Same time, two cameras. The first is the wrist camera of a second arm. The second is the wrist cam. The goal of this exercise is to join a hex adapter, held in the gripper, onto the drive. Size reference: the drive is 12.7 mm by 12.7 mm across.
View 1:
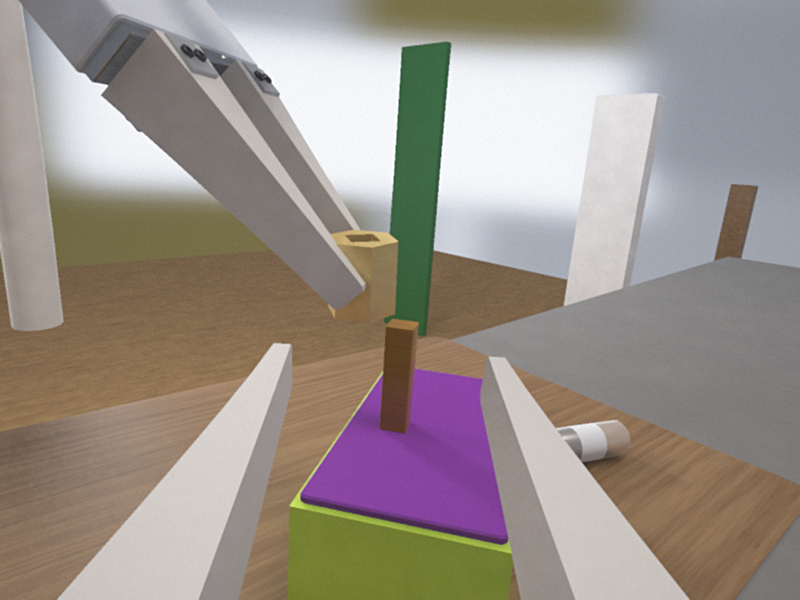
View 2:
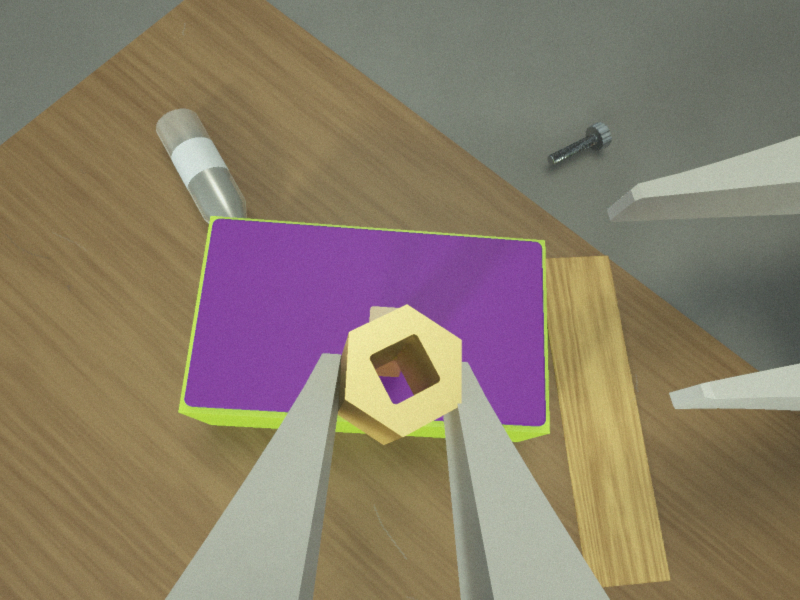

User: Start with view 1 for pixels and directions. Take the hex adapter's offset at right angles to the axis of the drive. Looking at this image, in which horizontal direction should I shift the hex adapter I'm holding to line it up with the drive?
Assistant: To the right.
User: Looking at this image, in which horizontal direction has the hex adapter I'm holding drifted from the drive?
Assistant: To the left.
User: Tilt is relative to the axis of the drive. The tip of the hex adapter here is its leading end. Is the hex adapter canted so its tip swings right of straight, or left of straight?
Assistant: Right
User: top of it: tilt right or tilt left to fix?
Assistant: right
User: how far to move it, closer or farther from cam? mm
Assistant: closer, 4.9 mm
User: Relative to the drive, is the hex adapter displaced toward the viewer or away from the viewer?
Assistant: Away from the viewer
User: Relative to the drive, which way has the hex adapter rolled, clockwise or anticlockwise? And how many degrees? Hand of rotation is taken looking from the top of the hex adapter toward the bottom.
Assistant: 31.1° anticlockwise
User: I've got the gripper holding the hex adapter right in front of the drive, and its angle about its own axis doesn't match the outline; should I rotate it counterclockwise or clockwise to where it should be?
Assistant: Rotate it 31.1° clockwise.
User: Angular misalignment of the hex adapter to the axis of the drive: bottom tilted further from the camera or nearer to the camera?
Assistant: further
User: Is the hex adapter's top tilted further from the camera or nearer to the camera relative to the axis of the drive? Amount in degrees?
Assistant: 5.6° nearer
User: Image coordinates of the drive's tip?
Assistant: (402, 324)
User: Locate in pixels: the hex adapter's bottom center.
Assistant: (361, 310)
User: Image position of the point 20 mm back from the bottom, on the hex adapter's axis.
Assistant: (361, 268)
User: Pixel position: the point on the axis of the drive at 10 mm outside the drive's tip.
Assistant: (404, 303)
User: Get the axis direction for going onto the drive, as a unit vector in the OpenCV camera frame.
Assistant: [-0.07, 0.96, 0.26]
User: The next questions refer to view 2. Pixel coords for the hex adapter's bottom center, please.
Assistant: (385, 389)
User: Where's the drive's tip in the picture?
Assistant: (389, 327)
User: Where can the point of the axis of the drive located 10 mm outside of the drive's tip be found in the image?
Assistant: (391, 318)
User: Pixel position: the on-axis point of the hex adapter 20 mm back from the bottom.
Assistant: (396, 378)
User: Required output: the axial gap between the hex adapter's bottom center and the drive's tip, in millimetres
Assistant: 4.0
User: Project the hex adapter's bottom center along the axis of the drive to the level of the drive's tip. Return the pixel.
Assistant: (385, 391)
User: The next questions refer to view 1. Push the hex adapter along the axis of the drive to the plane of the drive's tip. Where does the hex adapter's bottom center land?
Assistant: (360, 318)
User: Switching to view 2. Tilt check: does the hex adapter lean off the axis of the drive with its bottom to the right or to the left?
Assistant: left
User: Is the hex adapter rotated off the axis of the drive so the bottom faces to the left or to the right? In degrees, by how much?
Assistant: 5.8° left
